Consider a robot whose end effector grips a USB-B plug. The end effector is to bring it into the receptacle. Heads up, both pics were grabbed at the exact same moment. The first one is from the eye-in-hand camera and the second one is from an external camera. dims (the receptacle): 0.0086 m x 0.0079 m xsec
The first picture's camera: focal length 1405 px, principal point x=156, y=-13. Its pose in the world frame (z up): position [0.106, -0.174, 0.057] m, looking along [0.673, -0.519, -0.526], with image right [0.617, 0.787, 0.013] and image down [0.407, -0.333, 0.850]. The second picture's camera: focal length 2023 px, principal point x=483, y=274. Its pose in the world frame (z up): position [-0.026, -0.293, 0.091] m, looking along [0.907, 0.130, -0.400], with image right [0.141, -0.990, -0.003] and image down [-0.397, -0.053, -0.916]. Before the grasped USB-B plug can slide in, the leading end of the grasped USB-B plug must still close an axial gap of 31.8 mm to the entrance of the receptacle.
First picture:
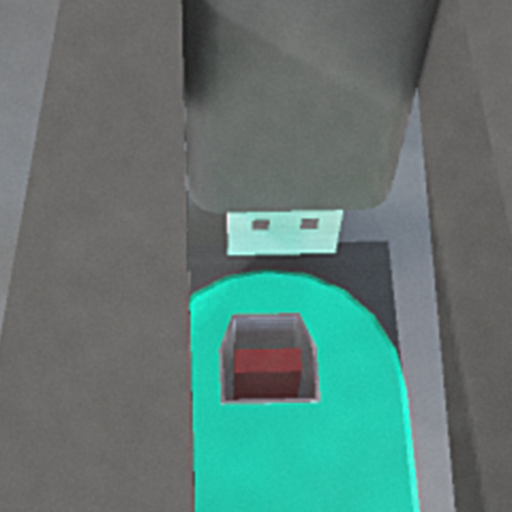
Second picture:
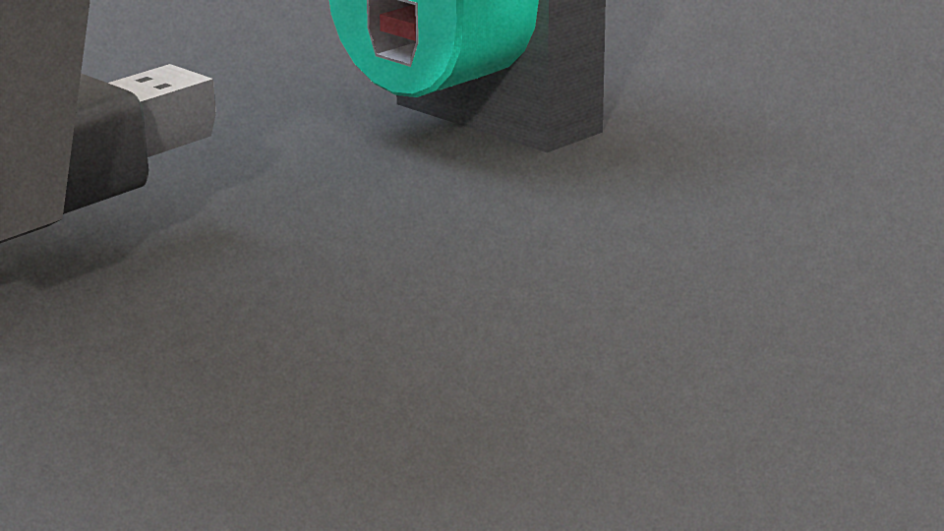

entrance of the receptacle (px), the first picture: x=268, y=357
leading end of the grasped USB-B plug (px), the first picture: x=278, y=210
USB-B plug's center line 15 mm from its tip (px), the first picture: x=287, y=119
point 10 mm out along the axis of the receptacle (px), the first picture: x=271, y=324
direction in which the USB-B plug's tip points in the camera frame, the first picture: [0.03, 0.55, 0.84]
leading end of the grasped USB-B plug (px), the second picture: x=195, y=100
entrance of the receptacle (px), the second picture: x=392, y=28
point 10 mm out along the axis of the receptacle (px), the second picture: x=333, y=45
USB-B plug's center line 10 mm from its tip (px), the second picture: x=125, y=122
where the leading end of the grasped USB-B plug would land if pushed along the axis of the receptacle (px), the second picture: x=393, y=42
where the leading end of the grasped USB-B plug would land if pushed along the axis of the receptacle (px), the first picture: x=266, y=339

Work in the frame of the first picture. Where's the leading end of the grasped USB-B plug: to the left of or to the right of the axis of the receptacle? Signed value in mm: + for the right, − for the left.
-0.4

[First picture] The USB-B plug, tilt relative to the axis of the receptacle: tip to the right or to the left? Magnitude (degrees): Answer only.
0°

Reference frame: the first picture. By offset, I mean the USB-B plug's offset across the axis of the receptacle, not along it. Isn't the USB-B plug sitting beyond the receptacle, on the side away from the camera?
Yes

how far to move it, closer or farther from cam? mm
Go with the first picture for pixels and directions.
closer, 1.7 mm

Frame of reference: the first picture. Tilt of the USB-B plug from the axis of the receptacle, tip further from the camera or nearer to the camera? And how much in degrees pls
1° nearer
